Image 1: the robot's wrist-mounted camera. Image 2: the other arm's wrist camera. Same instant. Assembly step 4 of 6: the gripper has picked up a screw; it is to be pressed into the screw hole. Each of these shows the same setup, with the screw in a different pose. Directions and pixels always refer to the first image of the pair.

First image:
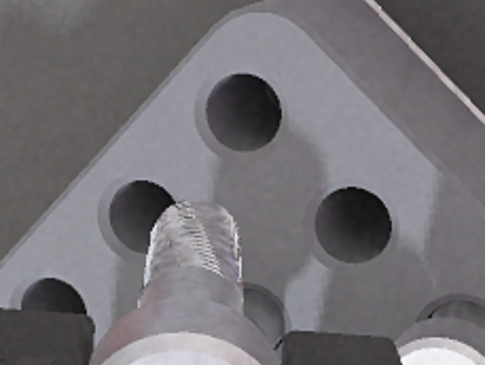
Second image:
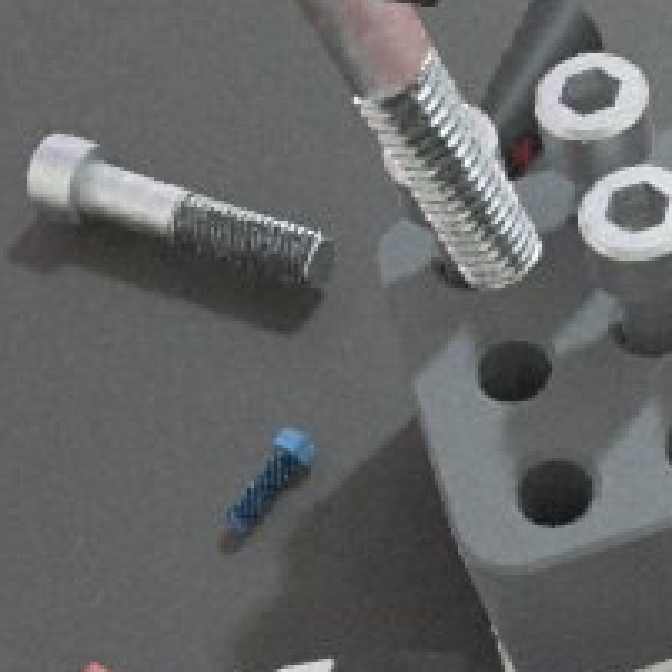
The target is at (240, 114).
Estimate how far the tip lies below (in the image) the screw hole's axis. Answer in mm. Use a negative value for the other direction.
+9.9
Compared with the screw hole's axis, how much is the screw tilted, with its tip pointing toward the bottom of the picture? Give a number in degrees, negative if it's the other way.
0
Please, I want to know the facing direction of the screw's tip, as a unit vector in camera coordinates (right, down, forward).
[-0.01, -0.31, 0.95]
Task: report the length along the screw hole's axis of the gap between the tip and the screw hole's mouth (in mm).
42.8

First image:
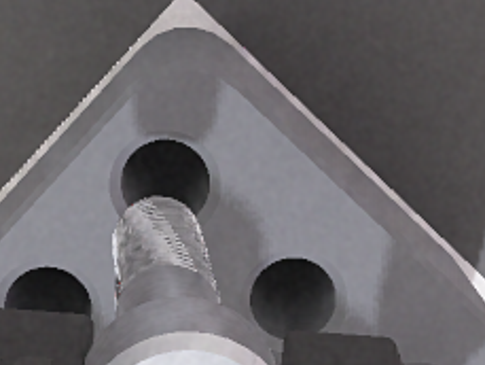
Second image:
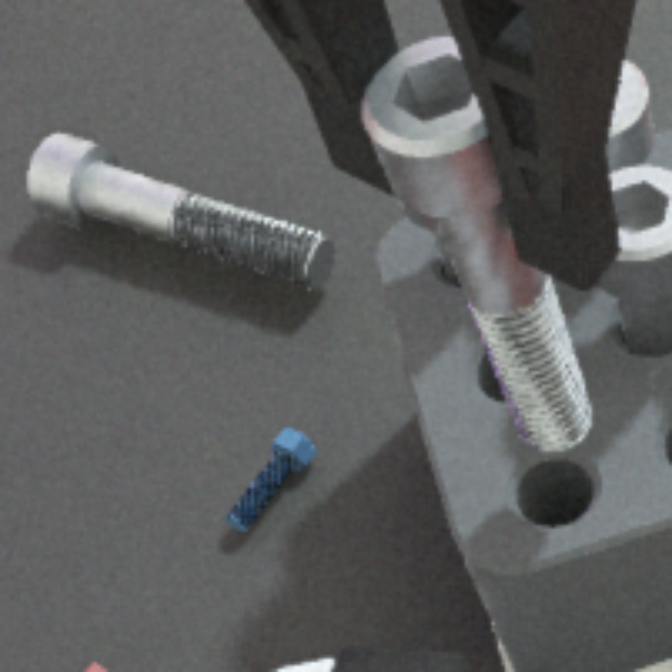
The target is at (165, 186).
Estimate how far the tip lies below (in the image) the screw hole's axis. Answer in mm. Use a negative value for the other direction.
+3.9
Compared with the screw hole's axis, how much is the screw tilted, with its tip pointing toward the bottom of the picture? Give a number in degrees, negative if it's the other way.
0
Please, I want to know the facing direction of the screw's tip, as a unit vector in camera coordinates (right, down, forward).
[-0.10, -0.31, 0.95]
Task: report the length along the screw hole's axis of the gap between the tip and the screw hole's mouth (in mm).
14.4

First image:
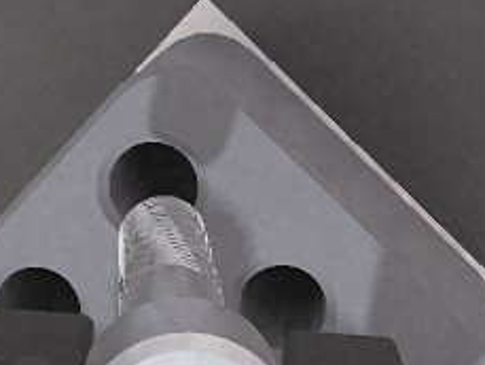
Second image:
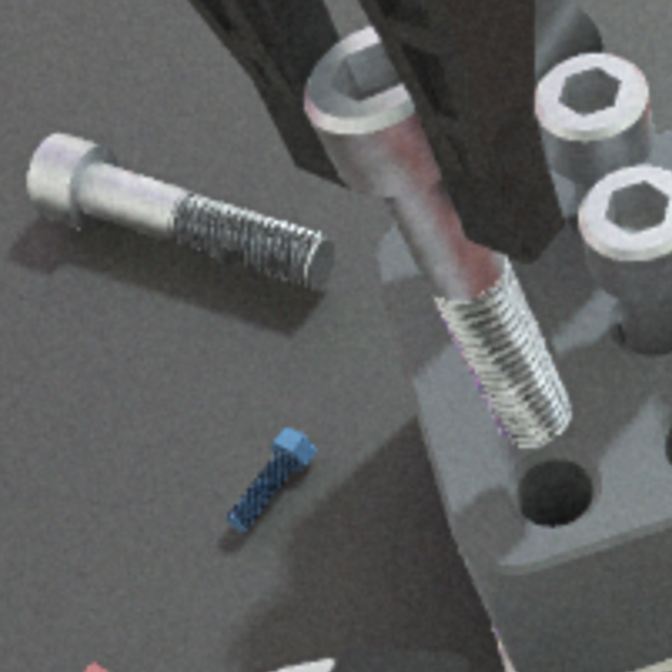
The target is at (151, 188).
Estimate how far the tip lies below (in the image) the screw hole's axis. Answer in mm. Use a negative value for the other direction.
+4.0
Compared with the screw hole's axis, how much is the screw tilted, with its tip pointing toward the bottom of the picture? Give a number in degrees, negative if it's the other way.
-1
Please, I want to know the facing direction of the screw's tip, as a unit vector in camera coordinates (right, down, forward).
[-0.08, -0.31, 0.95]
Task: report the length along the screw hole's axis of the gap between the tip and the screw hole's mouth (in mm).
12.6

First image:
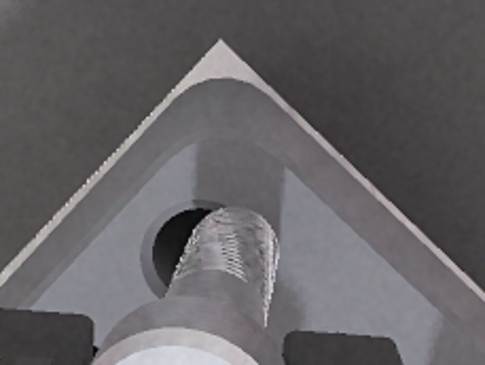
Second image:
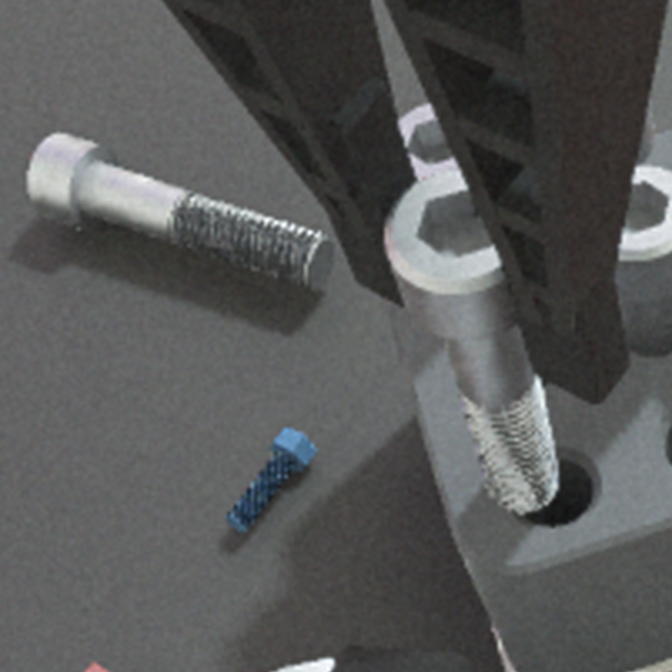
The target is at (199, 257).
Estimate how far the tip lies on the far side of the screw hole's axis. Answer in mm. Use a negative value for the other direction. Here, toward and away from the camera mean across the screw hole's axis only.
-1.6
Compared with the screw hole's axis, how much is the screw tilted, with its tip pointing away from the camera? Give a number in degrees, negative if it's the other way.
+1
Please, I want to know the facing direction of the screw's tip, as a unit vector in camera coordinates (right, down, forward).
[0.07, -0.29, 0.96]
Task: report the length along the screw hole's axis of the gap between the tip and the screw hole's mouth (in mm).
0.6

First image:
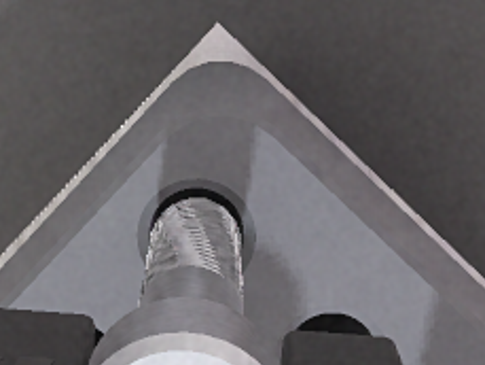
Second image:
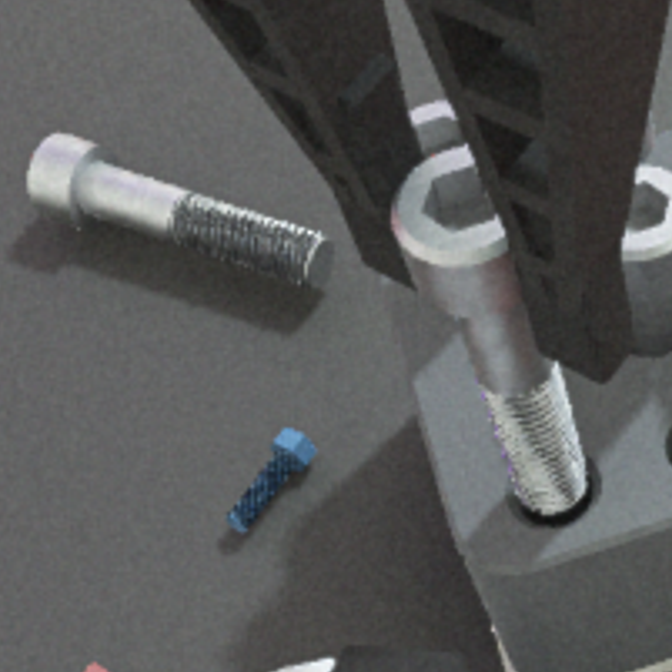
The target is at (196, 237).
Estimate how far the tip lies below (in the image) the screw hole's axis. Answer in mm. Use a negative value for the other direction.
0.0
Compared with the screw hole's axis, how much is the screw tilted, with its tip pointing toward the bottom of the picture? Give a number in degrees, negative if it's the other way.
0
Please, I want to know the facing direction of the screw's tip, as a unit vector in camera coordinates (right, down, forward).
[-0.01, -0.31, 0.95]
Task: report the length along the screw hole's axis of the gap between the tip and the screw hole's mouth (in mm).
1.4

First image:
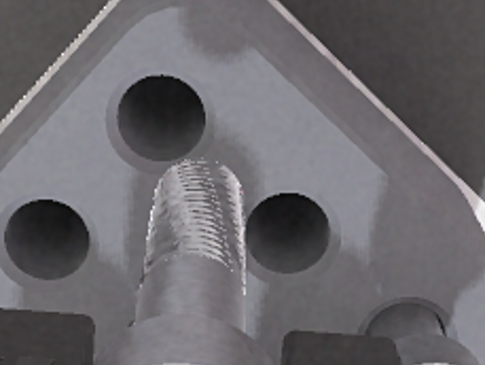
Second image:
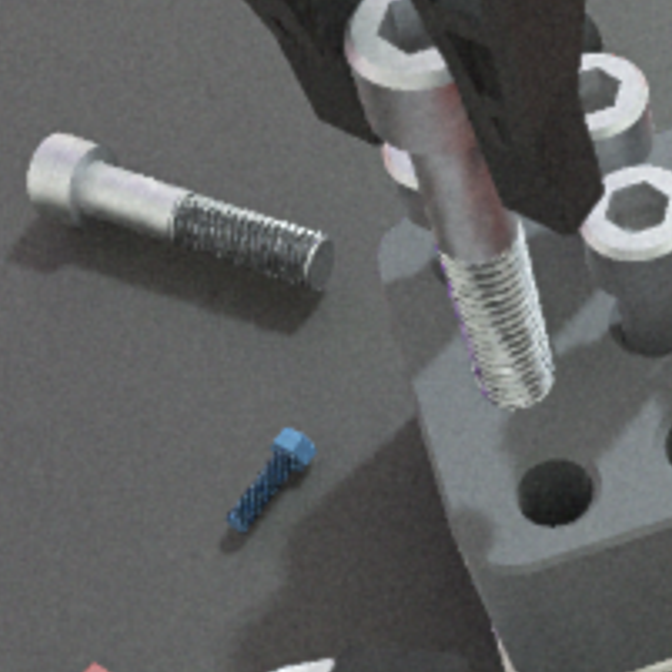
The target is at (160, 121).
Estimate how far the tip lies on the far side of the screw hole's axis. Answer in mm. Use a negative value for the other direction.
+4.4
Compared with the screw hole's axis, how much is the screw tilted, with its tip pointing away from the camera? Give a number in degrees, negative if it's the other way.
-2
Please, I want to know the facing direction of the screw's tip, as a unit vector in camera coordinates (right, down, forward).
[0.00, -0.42, 0.91]
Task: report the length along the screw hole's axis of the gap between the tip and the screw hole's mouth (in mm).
19.8
